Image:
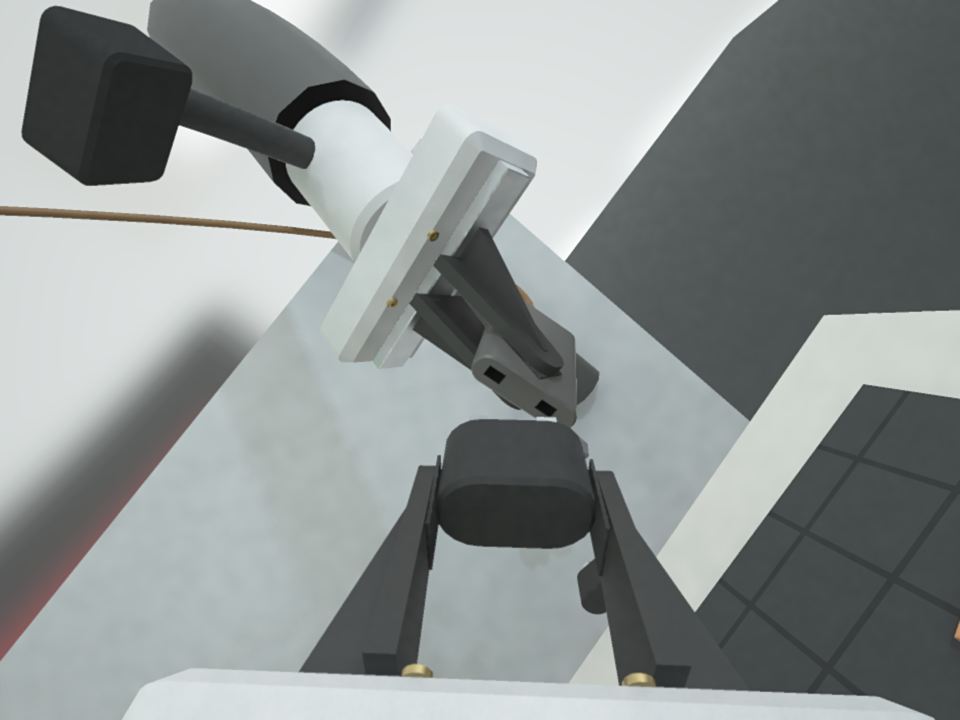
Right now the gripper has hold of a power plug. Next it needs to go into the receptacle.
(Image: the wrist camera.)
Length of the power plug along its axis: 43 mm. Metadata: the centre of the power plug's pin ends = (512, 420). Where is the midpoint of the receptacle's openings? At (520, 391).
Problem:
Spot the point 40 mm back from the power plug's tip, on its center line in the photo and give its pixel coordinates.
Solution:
(515, 508)
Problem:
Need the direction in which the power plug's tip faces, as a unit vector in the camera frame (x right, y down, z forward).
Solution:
[0.04, -0.46, 0.88]
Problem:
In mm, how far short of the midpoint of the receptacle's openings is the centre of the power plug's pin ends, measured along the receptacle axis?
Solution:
14 mm
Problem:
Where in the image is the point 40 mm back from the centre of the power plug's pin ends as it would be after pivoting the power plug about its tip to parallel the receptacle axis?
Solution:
(496, 506)
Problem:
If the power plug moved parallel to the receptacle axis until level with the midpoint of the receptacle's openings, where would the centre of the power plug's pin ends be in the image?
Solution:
(516, 398)
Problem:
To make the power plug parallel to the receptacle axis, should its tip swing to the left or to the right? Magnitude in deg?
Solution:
Right, 7 degrees
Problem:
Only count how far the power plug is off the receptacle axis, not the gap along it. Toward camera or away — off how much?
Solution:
3 mm away from the camera.
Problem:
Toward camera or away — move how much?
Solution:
3 mm toward the camera.
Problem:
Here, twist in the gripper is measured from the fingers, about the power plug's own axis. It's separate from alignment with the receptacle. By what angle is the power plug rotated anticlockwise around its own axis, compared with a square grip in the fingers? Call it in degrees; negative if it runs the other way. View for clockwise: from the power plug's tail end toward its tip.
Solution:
0
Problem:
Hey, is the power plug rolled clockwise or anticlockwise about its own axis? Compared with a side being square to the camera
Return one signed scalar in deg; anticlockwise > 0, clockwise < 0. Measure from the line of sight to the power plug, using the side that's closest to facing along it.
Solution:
-4
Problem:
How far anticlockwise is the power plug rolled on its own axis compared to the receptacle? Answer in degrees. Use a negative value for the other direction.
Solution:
33
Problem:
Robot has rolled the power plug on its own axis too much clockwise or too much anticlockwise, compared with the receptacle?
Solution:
anticlockwise
